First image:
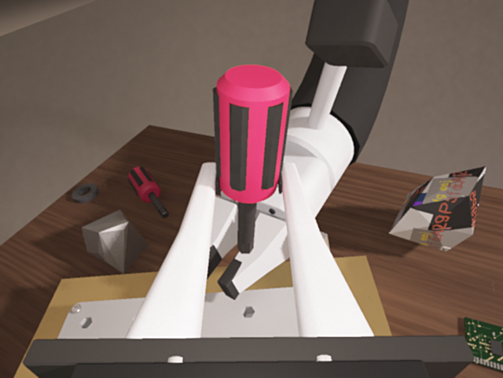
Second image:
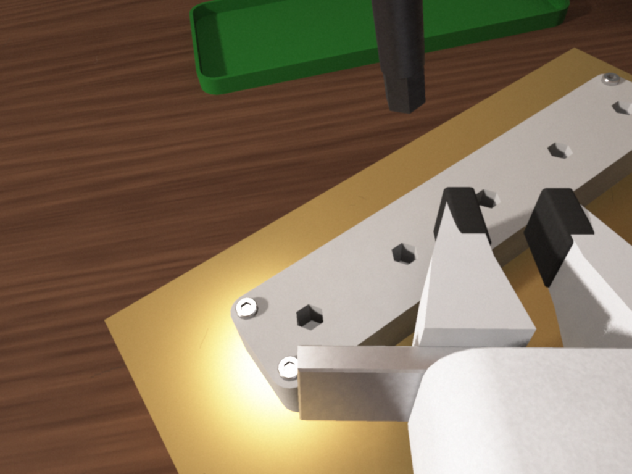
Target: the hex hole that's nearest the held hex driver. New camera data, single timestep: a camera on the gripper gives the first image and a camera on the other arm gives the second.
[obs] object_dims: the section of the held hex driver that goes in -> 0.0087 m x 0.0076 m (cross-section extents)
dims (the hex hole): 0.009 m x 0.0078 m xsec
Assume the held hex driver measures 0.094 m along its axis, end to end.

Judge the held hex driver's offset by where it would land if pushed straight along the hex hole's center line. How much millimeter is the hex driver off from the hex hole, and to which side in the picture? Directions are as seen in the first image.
7.1 mm to the right

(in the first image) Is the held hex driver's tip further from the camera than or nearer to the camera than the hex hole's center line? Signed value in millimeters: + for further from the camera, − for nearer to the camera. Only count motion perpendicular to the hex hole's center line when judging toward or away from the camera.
0.8

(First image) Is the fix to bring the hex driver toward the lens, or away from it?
Toward the lens, 0.8 mm.

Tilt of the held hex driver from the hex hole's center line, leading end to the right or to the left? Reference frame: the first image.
left

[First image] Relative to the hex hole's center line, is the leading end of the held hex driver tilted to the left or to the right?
left
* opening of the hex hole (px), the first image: [248, 311]
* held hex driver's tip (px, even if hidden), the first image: [245, 248]
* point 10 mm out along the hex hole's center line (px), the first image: [246, 304]
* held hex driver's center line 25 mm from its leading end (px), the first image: [246, 216]
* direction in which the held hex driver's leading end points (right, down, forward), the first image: [-0.04, 0.74, 0.67]
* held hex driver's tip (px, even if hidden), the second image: [405, 101]
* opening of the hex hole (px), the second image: [404, 253]
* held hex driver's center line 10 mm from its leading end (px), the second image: [402, 63]
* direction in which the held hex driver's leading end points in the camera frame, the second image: [0.21, 0.52, 0.83]
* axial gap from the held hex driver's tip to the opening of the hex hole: 63.9 mm
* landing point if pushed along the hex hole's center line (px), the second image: [393, 269]
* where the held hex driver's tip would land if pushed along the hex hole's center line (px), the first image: [258, 308]

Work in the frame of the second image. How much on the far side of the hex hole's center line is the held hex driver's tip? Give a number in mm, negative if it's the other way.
-6.4

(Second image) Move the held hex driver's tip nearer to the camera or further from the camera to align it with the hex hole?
further
